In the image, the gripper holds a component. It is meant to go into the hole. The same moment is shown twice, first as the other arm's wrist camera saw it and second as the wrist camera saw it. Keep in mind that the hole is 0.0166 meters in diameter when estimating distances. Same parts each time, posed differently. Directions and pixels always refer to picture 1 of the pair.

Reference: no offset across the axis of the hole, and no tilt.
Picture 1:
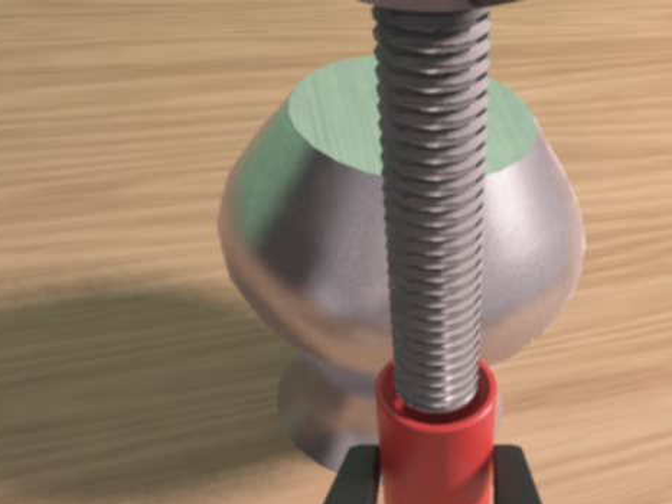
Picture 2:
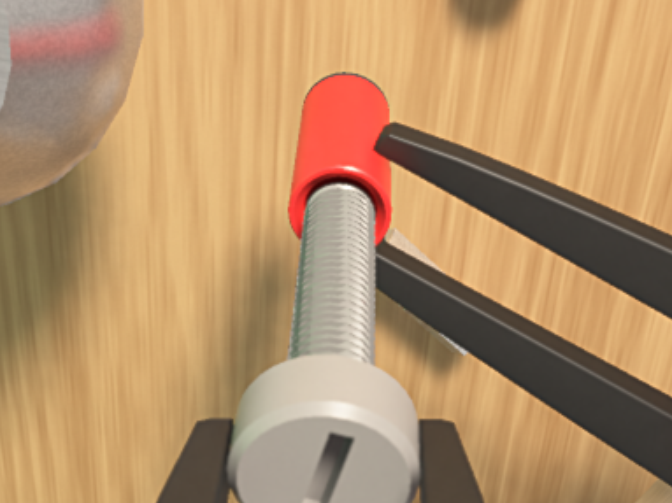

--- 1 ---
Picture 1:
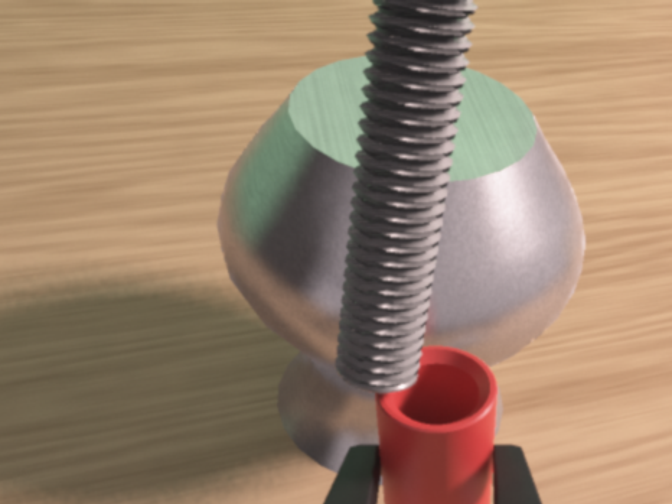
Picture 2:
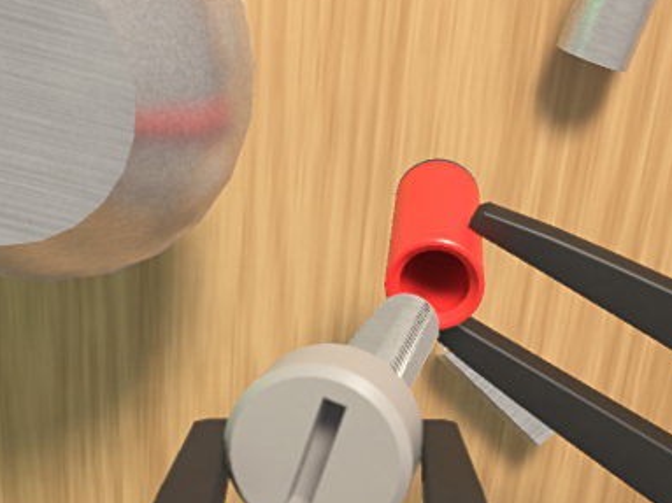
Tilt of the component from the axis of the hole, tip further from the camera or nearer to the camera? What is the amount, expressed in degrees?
12 deg nearer
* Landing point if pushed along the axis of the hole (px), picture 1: (377, 380)
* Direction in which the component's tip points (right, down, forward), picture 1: [-0.18, 0.81, 0.56]

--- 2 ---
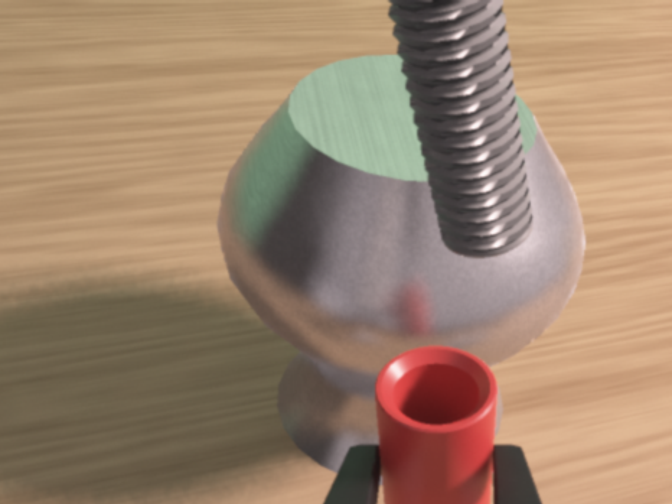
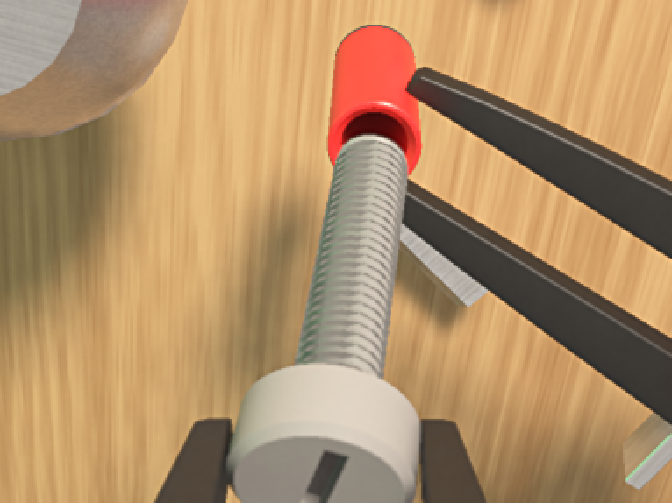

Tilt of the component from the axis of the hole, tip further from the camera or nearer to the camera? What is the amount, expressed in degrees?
0 deg
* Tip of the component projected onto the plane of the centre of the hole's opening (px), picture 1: (481, 366)
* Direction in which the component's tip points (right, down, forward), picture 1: [0.17, 0.66, 0.73]

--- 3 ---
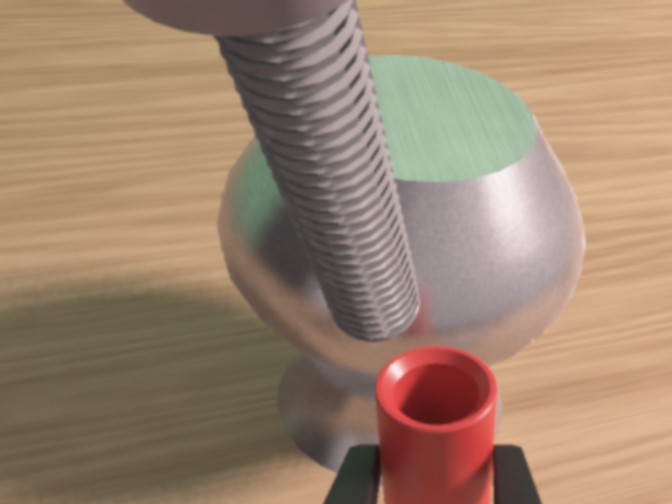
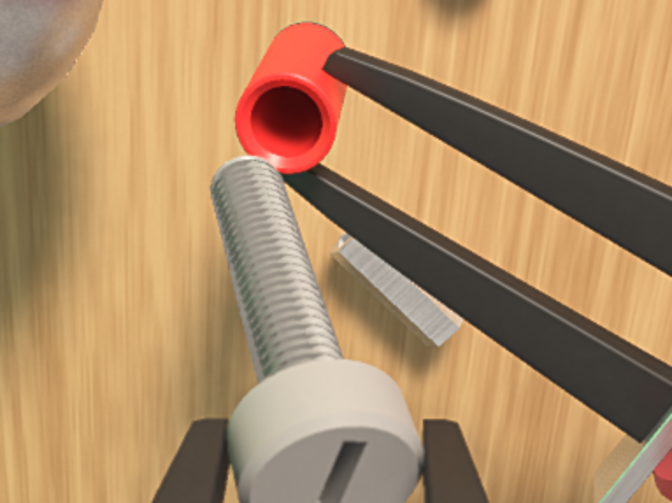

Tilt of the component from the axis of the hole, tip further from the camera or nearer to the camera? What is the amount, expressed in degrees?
21 deg further
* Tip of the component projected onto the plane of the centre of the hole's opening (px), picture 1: (381, 376)
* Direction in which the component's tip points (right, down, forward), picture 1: [0.05, 0.36, 0.93]

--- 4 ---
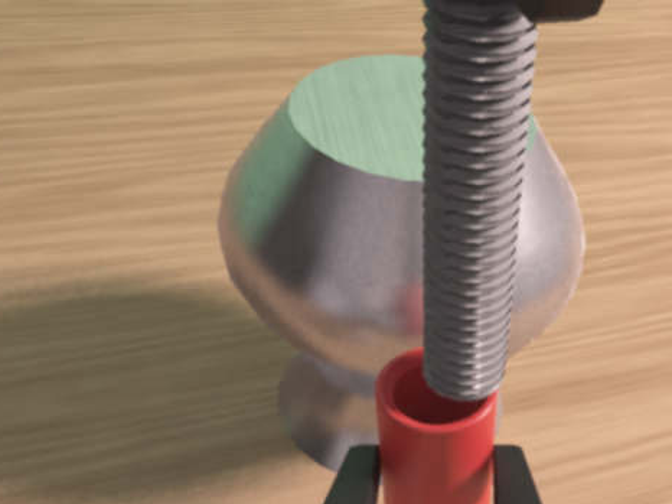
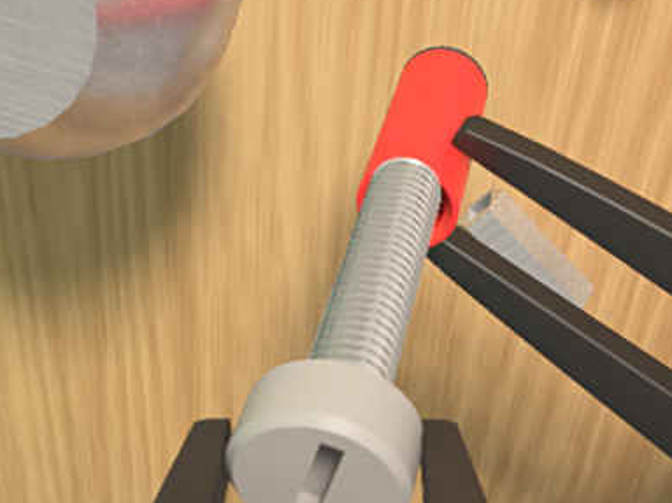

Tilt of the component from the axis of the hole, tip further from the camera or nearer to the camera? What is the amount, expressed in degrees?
0 deg
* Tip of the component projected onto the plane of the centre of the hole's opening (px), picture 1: (463, 375)
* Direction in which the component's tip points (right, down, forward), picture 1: [-0.05, 0.67, 0.74]
